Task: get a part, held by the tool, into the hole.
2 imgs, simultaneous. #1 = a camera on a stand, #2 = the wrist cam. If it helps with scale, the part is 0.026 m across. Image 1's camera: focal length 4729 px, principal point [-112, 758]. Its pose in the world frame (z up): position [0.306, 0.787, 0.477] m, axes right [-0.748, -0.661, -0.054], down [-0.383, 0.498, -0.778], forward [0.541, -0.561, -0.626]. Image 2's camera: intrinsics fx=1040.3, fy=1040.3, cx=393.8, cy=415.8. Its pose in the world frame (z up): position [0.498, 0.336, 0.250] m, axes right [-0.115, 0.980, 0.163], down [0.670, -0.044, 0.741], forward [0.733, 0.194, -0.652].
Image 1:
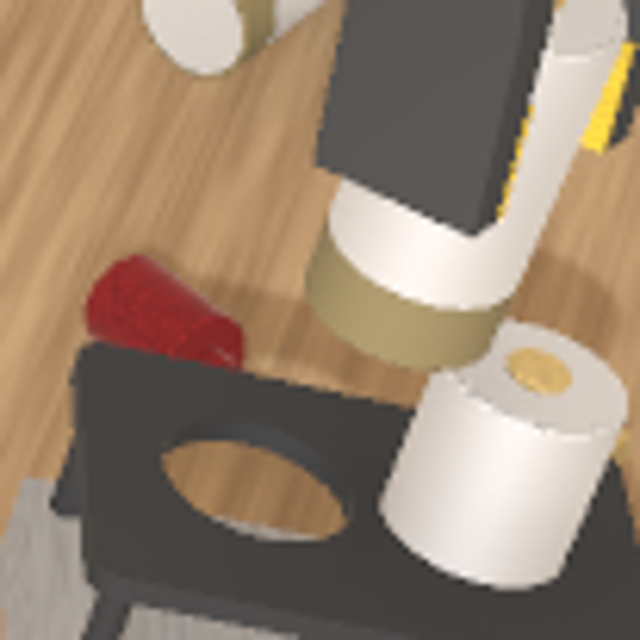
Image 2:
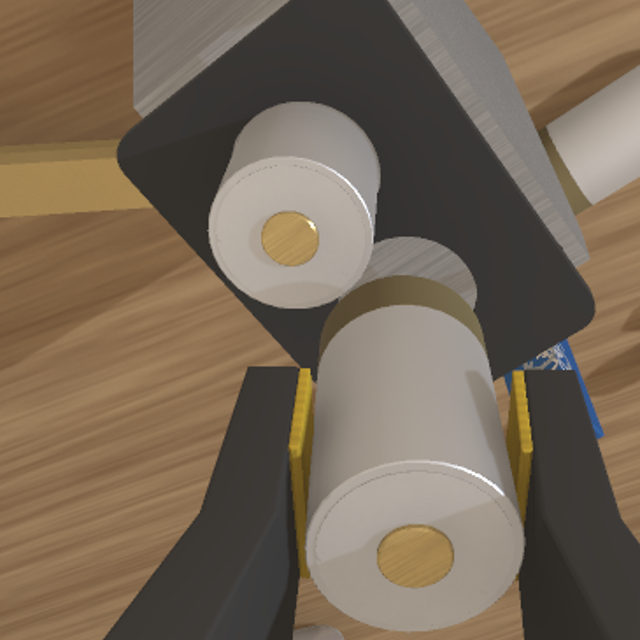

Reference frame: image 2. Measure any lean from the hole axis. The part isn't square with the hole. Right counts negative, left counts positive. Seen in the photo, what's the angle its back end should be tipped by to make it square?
2°
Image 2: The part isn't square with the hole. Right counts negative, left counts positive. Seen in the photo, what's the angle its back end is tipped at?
-2°
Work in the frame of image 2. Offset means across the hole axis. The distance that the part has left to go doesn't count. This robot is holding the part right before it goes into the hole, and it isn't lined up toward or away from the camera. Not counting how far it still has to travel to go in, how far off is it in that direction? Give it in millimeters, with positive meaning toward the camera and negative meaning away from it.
+9 mm
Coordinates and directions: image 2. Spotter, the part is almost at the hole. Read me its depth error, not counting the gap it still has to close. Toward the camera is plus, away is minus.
+9 mm
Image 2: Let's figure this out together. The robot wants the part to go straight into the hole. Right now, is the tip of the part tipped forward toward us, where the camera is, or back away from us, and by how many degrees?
Back away from us, 2 degrees.
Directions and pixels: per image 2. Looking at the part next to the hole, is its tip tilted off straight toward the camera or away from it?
Its tip is tilted off away from the camera.
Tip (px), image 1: [397, 309]
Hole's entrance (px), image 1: [258, 479]
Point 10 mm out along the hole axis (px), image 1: [281, 420]
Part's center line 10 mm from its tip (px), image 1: [423, 248]
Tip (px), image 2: [401, 349]
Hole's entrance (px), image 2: [406, 302]
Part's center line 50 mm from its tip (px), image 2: [415, 552]
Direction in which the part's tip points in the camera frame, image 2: [-0.03, -0.53, 0.85]
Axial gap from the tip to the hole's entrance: 34 mm
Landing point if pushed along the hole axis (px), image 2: [404, 256]
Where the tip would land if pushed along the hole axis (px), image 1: [318, 513]
